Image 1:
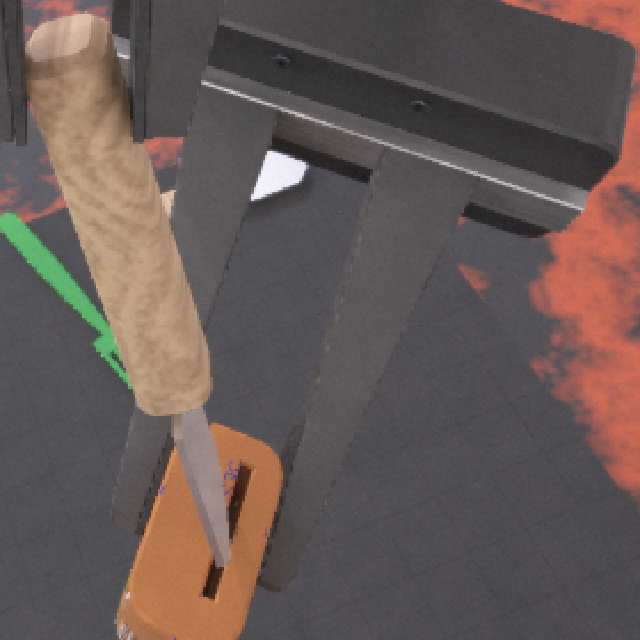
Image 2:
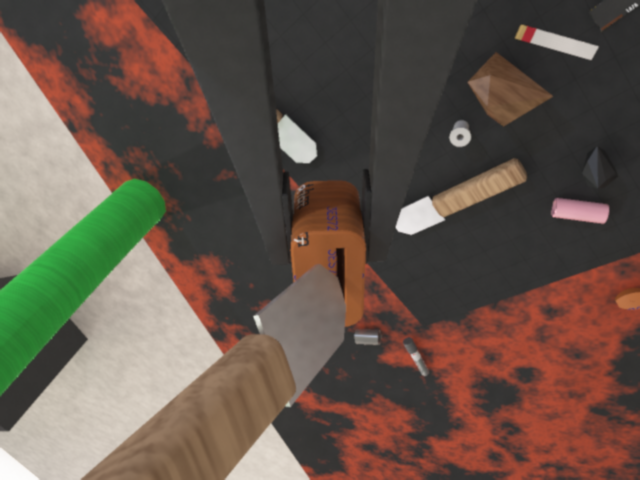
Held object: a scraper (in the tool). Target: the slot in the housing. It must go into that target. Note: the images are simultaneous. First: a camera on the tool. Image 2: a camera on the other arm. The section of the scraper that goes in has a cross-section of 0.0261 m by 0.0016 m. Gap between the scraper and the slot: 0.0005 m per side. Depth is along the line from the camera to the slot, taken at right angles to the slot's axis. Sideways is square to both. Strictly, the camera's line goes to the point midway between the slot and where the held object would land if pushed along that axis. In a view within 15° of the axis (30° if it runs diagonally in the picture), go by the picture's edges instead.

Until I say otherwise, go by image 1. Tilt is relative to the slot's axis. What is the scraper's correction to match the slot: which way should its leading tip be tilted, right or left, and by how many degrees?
Left, 30 degrees

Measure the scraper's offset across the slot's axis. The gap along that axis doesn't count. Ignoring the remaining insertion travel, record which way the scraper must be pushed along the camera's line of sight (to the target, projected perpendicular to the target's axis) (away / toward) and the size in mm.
Away, 2.2 mm

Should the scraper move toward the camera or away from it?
away

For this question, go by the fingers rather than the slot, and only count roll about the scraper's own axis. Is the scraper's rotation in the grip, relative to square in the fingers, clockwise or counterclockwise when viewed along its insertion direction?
Clockwise

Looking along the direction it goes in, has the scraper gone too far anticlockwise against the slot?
Yes

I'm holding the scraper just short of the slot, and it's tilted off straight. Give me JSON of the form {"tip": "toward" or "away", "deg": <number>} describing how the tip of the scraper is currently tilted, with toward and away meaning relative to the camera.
{"tip": "toward", "deg": 10}
